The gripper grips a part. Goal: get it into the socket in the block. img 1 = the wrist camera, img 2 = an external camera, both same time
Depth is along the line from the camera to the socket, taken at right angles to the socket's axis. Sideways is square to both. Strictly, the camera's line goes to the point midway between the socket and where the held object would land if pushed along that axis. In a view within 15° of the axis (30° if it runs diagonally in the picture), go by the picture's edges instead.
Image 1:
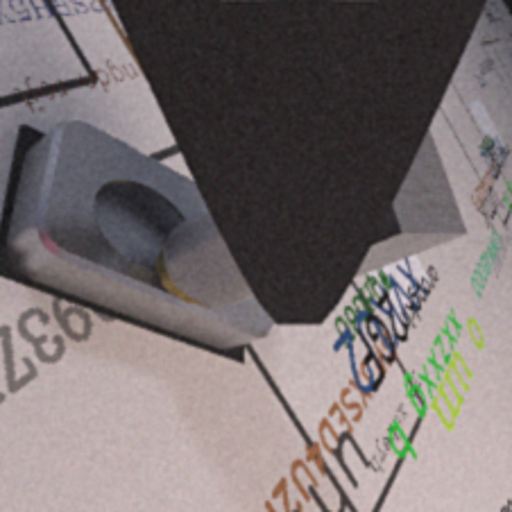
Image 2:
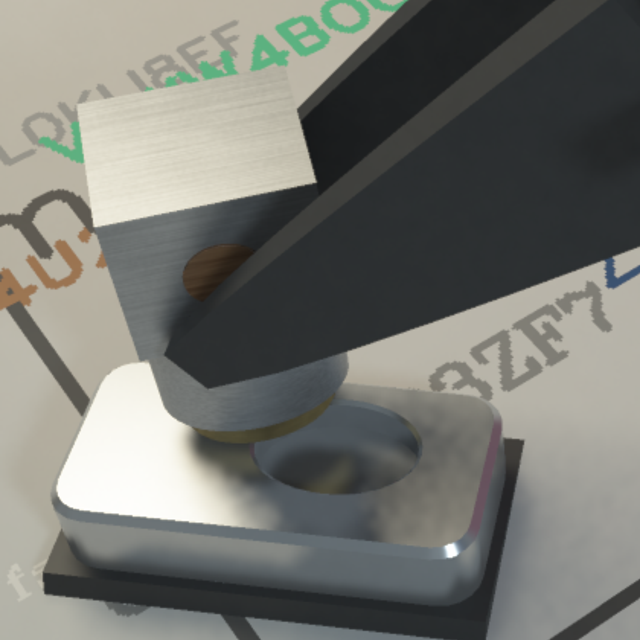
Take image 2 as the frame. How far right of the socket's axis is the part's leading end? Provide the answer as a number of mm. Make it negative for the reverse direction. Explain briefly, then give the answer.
Tip at (262, 403), socket at (335, 445)
Gap along the axis ≈ 1.5 mm
Pushed straight in, it lands at (263, 408)
Its miss has a component of 63.3 px left
Scale that way ≈ 4.95 px/mm
Offset = 63.3 / 4.95 = 12.8 mm
Answer: -12.8

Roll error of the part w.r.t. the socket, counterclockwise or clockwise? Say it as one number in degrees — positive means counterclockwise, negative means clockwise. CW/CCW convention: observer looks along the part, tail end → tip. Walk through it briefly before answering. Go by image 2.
Across its tip, its midline runs from (191, 419) to (331, 388)
Matched to the socket, that would run from (193, 396) to (331, 410)
So it's rolled about 24° counterclockwise
Answer: 24

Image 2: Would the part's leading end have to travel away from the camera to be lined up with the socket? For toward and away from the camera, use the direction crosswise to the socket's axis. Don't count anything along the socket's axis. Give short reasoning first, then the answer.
Image 2: tip at (262, 403), socket at (335, 445)
Image 1: tip at (195, 270), socket at (146, 225)
Let g be the gap along the axis, d the offset away from image 2's camera, and s the offset to the right in image 2
s ≈ -12.8 mm
In image 2 it looks 11.4 mm out along the axis: 0.65 g + 0.76 d + 0.02 s = 11.4
In image 1 it looks 5.8 mm out along the axis: 0.71 g - 0.26 d - 0.66 s = 5.8
Solving: g = 1.4 mm, d = 14.1 mm
Answer: no

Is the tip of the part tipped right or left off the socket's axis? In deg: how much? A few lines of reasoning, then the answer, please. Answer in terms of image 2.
Tip at (262, 403)
50 mm back along its center line: (217, 231)
If it were straight, that would be at (220, 225)
The difference has a component of 4.6 px left
At about 5.56 px/mm, that's 4.6 / 5.56 = 0.8 mm
Its tail end leans asin(0.8 / 50) = 1° that way, so its tip points right
Answer: right, 1°

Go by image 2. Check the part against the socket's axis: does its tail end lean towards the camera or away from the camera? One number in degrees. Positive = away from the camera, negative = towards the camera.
-2

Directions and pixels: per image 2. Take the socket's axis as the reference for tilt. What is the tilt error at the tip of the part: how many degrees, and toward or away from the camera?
2° away from the camera

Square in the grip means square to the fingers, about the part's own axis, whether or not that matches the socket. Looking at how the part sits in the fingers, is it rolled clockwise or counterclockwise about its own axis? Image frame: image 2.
counterclockwise
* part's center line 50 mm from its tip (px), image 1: (337, 202)
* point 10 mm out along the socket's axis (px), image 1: (170, 212)
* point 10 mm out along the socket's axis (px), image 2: (329, 413)
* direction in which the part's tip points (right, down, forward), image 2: [0.00, 0.64, 0.77]
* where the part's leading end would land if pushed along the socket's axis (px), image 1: (191, 272)
